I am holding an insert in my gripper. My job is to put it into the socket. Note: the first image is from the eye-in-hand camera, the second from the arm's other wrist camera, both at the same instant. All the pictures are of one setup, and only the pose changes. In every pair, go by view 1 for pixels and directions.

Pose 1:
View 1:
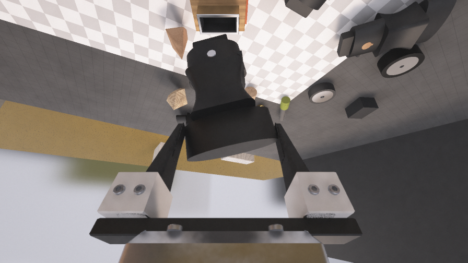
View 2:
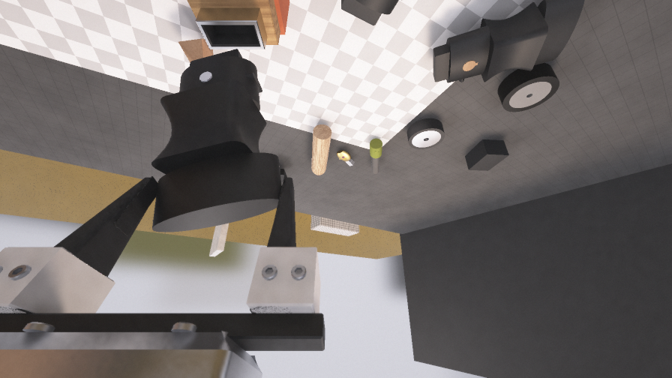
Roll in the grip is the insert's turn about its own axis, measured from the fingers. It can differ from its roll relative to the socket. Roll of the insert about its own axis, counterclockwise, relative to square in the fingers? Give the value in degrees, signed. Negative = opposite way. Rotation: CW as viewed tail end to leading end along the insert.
8

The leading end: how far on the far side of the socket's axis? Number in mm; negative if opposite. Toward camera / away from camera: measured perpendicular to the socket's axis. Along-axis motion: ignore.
6

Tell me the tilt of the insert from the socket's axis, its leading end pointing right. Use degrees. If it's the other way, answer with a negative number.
-11

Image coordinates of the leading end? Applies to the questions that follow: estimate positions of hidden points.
x=210, y=43

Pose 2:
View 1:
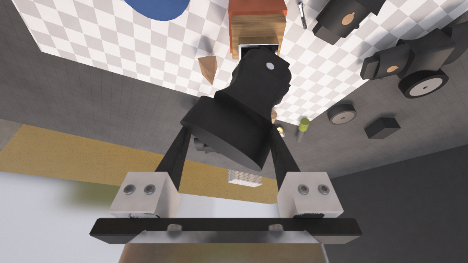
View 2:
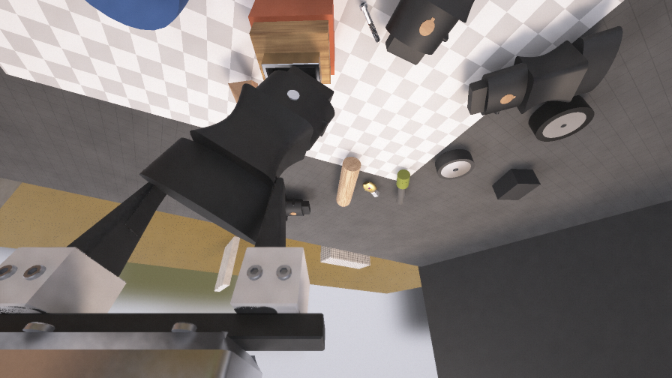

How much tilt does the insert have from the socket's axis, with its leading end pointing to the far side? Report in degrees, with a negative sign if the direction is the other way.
9

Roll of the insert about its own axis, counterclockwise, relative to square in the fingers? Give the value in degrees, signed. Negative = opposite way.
-19

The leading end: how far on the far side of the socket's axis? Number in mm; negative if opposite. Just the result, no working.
4

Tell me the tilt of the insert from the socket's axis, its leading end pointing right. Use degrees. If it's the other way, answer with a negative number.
25

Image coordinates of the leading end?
x=273, y=59

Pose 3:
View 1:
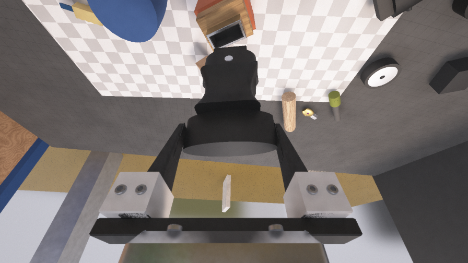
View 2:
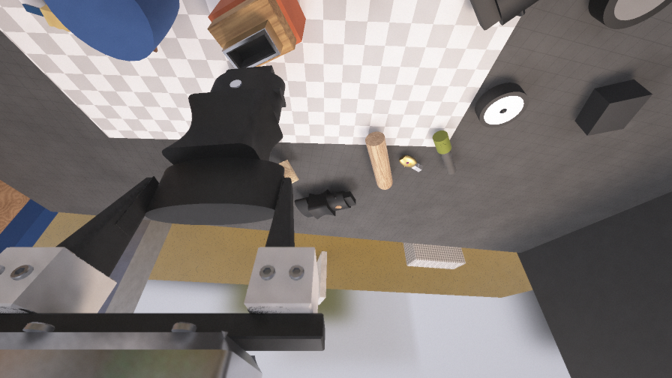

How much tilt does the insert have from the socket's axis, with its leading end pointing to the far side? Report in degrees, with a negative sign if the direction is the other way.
-3

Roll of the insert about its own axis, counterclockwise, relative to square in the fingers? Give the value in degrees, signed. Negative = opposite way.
6

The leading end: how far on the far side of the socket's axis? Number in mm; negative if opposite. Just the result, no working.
3

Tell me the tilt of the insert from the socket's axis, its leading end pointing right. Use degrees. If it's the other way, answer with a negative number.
-1

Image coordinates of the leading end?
x=230, y=52
